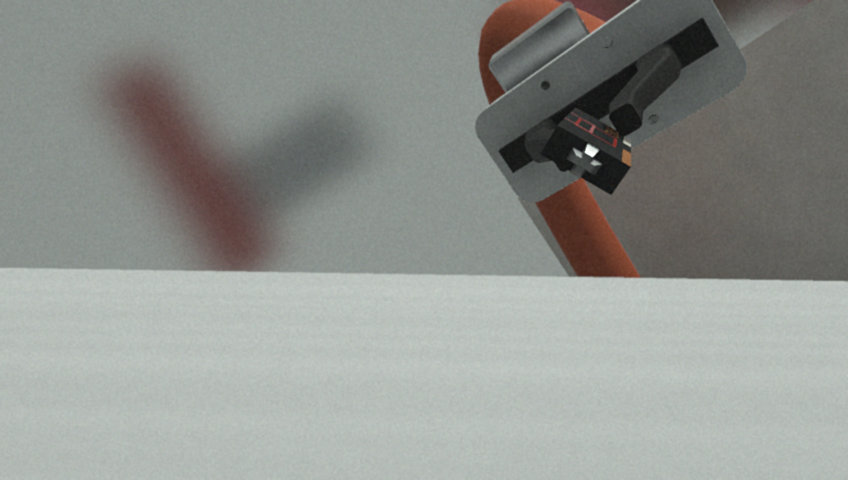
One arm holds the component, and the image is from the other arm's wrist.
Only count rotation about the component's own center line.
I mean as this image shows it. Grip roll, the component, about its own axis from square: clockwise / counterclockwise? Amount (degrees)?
counterclockwise, 28°
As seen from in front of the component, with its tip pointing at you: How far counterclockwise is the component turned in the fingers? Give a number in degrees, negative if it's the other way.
28
